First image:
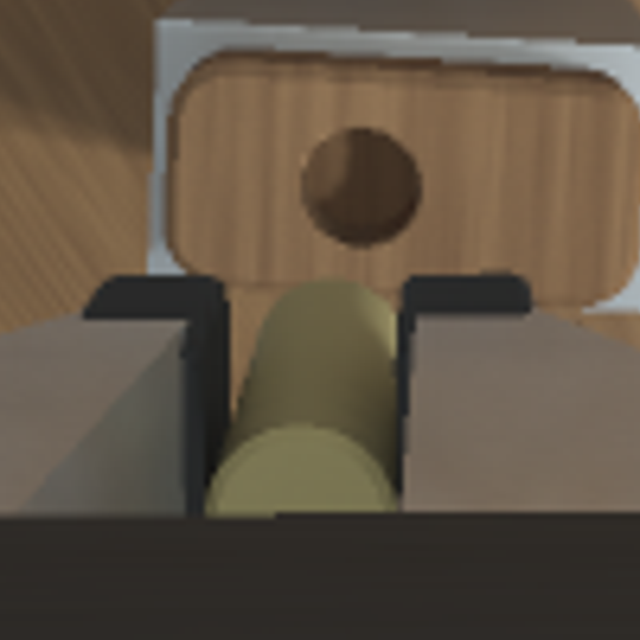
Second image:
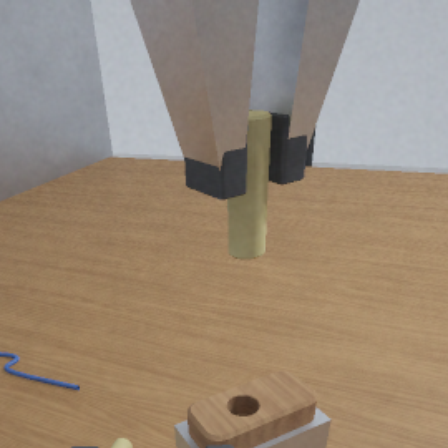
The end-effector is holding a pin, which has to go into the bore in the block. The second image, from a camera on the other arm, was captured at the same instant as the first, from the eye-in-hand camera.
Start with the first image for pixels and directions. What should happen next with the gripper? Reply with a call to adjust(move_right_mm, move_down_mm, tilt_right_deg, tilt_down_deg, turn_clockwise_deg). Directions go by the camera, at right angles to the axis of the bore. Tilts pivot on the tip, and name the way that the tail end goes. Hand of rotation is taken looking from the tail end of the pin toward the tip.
adjust(0.0, 0.0, 0, 0, 0)
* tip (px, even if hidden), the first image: (331,348)
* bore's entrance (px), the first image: (359,187)
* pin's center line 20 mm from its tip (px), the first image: (318,421)
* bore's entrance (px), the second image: (242,405)
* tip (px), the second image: (246,253)
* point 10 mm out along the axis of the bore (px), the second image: (243,386)
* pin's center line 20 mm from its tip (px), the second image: (247,191)
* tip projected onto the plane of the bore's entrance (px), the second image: (242,405)
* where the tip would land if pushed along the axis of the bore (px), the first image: (360,187)
